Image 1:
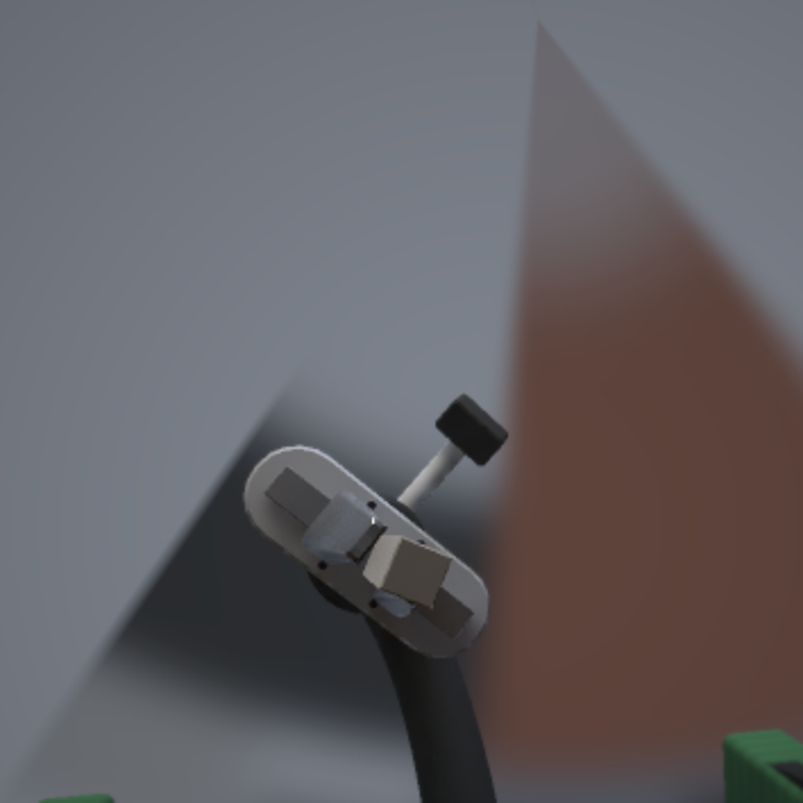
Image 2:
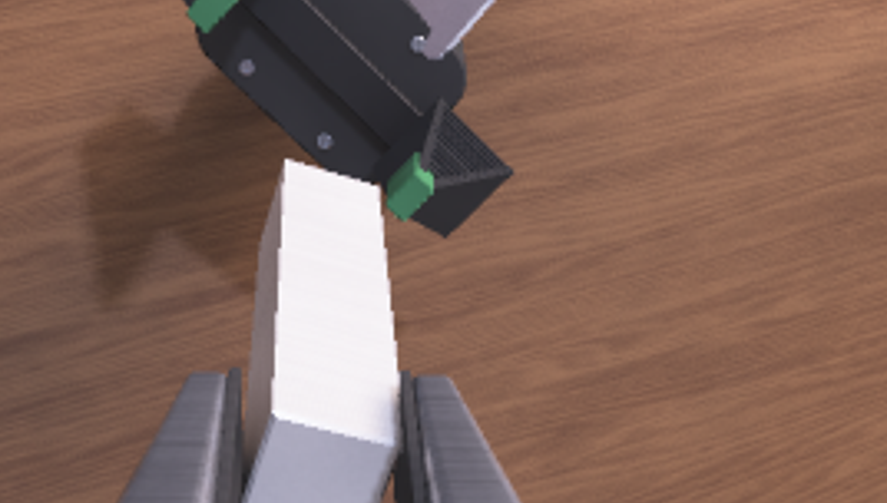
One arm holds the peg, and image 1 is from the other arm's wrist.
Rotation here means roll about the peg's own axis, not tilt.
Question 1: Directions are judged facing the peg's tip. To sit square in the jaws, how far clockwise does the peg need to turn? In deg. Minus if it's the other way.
+16
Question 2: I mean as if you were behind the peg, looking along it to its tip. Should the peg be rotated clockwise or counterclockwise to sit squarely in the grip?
counterclockwise
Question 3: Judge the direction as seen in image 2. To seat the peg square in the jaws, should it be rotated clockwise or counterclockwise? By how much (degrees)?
16 degrees counterclockwise
